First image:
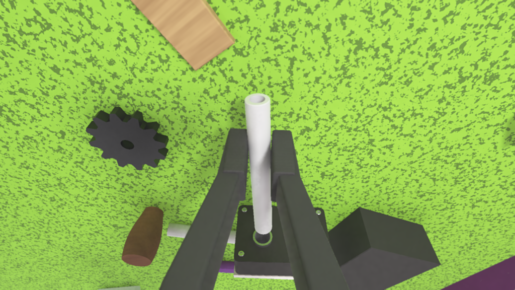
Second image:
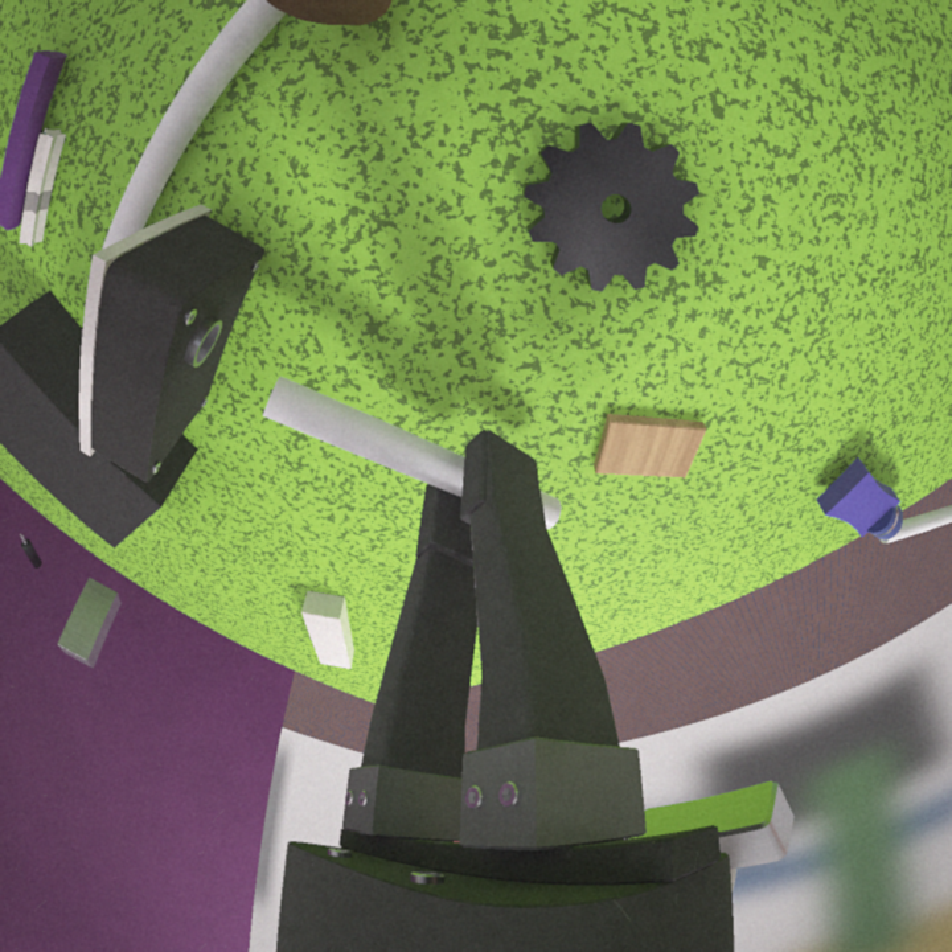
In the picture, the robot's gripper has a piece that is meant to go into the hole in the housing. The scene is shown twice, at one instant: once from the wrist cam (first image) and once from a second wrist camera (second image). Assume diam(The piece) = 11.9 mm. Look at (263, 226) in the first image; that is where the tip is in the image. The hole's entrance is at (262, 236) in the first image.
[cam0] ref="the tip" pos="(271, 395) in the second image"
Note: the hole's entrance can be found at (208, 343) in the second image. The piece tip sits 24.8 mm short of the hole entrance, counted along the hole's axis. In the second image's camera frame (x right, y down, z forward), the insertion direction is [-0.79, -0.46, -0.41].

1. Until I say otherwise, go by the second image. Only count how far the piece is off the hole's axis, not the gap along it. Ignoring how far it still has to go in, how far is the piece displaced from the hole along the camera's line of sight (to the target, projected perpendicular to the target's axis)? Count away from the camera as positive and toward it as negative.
-4.4 mm

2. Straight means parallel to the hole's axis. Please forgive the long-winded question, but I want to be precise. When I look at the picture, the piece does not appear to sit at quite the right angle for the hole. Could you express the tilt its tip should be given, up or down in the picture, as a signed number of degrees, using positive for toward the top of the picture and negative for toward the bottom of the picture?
+6°

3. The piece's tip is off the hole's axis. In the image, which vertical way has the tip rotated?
Down

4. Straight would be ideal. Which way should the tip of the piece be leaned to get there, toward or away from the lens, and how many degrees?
Away from the lens, 2°
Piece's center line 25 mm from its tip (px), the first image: (262, 203)
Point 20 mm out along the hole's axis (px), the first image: (263, 222)
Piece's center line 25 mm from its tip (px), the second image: (352, 430)
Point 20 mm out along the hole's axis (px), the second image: (265, 376)
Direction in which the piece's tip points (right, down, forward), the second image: [-0.83, -0.35, -0.44]
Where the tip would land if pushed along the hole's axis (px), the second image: (198, 353)
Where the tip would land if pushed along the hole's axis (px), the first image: (262, 243)

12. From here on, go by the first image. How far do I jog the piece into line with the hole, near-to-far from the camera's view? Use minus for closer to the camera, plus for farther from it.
+5.7 mm

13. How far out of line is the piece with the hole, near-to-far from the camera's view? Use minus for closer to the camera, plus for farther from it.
-5.7 mm
